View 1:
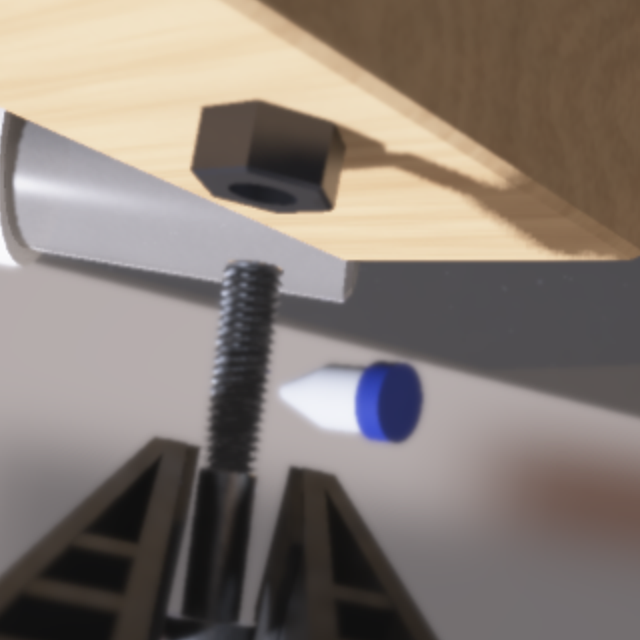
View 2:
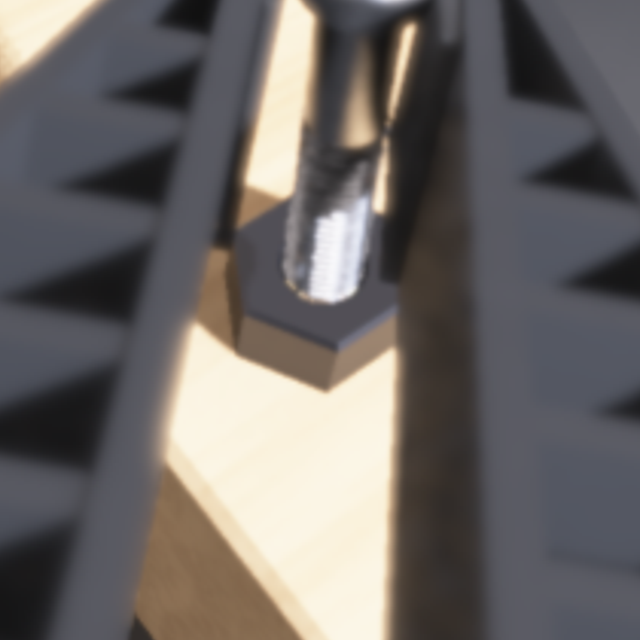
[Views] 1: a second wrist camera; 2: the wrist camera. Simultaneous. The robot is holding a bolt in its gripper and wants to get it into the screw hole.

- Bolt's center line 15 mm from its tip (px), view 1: x=231, y=450
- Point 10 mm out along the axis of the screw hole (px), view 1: x=241, y=309
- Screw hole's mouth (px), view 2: x=323, y=261
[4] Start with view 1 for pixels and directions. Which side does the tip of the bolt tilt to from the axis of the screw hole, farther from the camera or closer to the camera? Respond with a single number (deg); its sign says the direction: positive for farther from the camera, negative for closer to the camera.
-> 1
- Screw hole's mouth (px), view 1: x=262, y=194
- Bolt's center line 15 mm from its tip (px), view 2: x=343, y=129
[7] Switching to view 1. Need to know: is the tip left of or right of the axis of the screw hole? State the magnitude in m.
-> 0.0004 m right
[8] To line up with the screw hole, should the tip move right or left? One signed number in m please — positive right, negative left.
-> -0.0004
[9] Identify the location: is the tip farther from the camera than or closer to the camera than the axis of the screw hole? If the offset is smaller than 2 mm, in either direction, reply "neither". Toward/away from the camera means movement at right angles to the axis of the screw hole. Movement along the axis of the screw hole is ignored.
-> Closer
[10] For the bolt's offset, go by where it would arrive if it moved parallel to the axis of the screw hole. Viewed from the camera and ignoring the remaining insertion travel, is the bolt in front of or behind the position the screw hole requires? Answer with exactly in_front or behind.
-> in_front
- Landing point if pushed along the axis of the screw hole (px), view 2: x=308, y=327
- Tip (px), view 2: x=323, y=268
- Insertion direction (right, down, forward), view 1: [0.18, -0.98, 0.03]
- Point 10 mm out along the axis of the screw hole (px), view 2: x=344, y=177
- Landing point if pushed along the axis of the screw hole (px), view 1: x=270, y=180
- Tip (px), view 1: x=254, y=266
